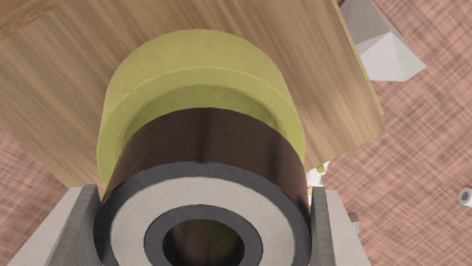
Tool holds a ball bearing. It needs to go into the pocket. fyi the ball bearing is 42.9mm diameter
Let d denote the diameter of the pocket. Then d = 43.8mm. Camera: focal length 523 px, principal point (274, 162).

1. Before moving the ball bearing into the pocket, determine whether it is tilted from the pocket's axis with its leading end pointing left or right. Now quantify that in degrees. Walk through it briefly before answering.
Leading end at (211, 189)
10 mm back along its center line: (207, 219)
If it were straight, that would be at (215, 219)
The difference has a component of 7.8 px left
At about 4.8 px/mm, that's 7.8 / 4.8 = 1.6 mm
Its tail end leans asin(1.6 / 10) = 9° that way, so its leading end points right
So: right, 9°
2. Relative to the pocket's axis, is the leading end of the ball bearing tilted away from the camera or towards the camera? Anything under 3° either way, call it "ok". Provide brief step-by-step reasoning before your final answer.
Leading end at (211, 189)
10 mm back along its center line: (207, 219)
If it were straight, that would be at (215, 219)
The difference has a component of 0.3 px towards the camera
At about 3.5 px/mm, that's 0.3 / 3.5 = 0.1 mm
Its tail end leans asin(0.1 / 10) = 1° that way, so its leading end points away from the camera
So: ok
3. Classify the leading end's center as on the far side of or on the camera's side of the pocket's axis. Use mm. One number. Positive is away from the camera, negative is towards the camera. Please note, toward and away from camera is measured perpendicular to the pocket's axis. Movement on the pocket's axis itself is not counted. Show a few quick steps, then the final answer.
Leading end at (211, 189), pocket at (204, 160)
Gap along the axis ≈ 21.5 mm
Pushed straight in, it lands at (205, 136)
Its miss has a component of 24.1 px towards the camera
Scale that way ≈ 3.12 px/mm
Offset = 24.1 / 3.12 = 7.7 mm
So: -7.7
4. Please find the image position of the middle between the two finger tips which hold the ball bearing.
(207, 214)
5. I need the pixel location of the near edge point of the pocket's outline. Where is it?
(196, 88)
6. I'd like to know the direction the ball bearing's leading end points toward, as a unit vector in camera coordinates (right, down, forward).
[-0.01, -0.60, 0.80]
